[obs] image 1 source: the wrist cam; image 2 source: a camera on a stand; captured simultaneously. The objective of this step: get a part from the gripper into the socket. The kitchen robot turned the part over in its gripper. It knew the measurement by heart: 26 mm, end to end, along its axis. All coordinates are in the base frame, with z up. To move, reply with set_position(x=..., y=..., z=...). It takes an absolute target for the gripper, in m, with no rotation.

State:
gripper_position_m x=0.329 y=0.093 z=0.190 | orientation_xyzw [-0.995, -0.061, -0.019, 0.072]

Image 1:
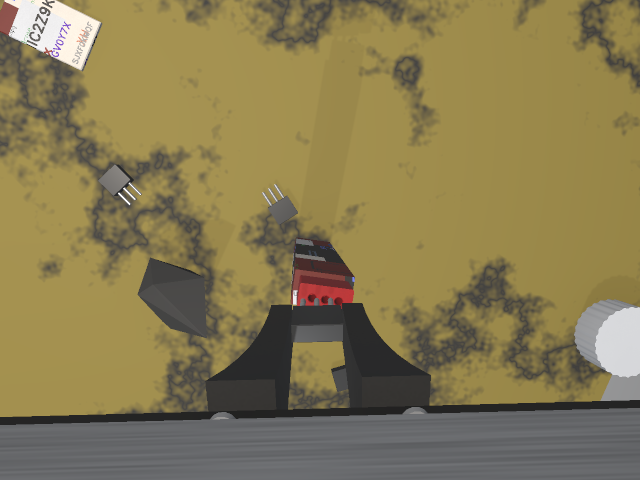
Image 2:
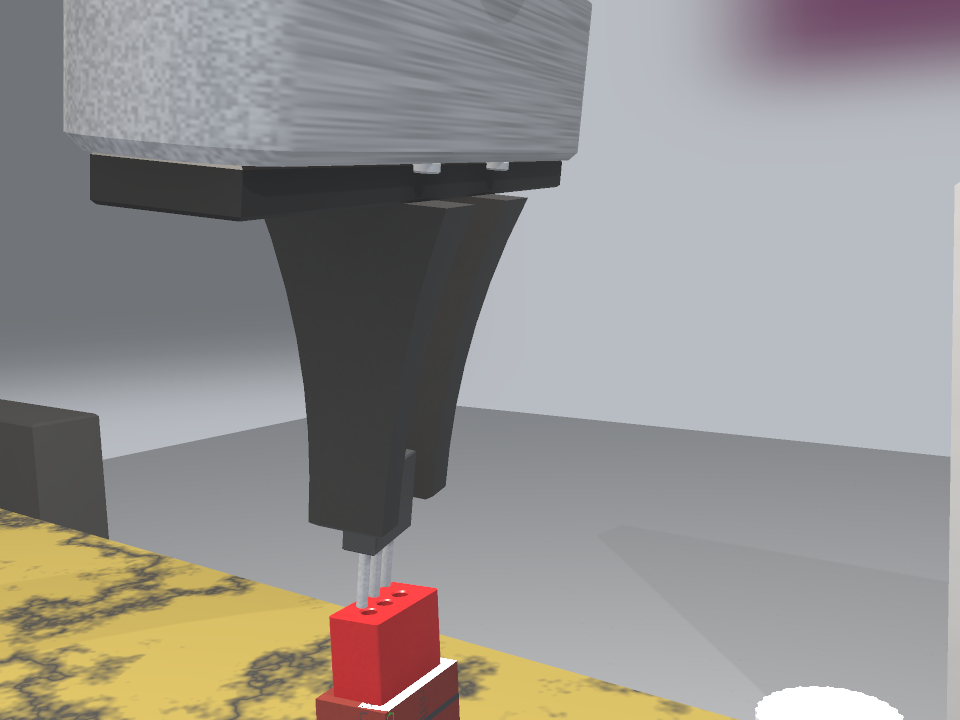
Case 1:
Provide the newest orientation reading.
[-0.995, -0.061, -0.019, 0.072]
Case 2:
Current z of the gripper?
0.190 m
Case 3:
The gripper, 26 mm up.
set_position(x=0.329, y=0.093, z=0.216)
